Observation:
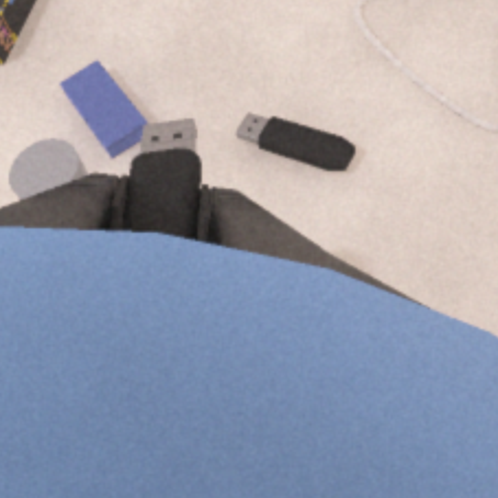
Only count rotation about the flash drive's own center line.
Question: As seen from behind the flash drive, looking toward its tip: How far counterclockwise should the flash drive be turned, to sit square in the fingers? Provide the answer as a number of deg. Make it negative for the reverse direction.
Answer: -19.1
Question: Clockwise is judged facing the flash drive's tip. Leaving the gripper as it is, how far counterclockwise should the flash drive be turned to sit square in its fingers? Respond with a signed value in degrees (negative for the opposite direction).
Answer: 19.1
